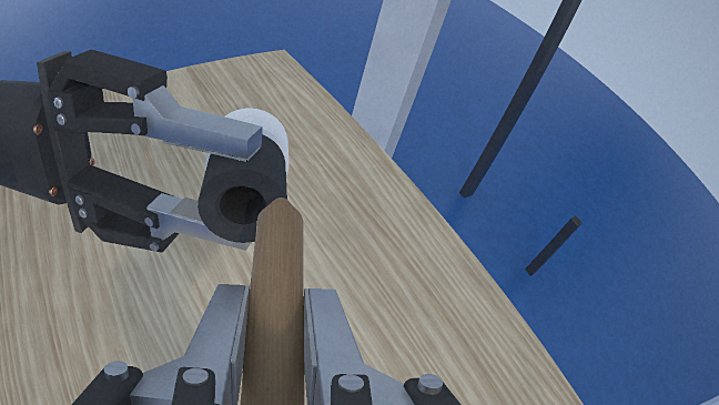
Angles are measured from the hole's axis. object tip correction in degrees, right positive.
-3

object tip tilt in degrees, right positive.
3

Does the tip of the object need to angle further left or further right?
Further left

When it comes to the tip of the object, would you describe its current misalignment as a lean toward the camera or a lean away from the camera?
Toward

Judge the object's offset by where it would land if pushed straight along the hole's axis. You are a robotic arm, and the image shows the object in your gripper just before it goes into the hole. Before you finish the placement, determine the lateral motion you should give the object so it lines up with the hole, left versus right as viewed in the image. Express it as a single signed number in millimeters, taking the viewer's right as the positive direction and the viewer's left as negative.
-13.8 mm

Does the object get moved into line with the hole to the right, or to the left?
left

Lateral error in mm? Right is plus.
13.8 mm

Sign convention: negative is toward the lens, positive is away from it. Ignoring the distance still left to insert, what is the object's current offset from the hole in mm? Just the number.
-6.6

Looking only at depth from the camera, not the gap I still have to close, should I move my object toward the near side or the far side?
Toward the far side.

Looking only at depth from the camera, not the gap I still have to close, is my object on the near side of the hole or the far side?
It's on the near side.
